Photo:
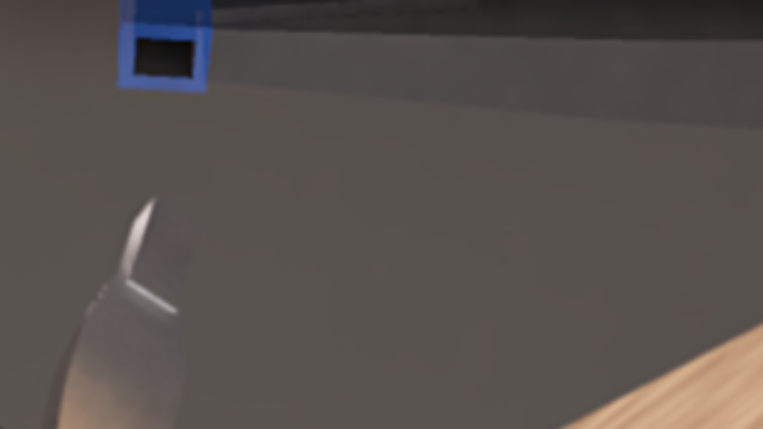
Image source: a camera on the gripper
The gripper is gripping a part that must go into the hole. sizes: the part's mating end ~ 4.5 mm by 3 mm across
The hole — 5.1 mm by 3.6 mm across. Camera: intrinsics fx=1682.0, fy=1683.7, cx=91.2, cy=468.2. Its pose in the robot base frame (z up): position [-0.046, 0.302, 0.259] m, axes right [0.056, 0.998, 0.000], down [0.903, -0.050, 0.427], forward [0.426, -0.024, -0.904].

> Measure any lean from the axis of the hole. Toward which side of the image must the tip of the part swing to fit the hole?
Left

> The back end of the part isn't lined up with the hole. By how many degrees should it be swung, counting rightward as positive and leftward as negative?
+10.1°

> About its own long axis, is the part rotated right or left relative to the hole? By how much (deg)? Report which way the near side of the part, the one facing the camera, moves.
right, 28.4°

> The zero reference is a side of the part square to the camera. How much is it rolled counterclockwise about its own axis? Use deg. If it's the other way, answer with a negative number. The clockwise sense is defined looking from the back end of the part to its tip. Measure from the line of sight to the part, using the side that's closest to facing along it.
-18.8

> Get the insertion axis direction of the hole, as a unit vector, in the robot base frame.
[-0.28, 0.04, -0.96]

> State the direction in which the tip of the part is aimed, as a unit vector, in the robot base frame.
[-0.26, 0.22, -0.94]

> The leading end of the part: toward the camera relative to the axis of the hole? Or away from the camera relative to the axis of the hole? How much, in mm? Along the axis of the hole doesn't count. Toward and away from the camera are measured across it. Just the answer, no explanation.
away, 8.5 mm

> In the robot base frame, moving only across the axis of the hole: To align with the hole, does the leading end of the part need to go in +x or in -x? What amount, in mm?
-x, 8.1 mm

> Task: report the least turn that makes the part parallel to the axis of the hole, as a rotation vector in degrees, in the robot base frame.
[-10, 1, 3]

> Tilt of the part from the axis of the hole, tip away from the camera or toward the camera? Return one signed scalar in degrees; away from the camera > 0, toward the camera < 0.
0.5
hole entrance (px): (164, 58)
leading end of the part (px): (168, 223)
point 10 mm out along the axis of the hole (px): (165, 117)
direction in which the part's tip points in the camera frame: [0.20, -0.65, 0.73]
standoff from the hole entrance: 12.4 mm
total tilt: 10.1°
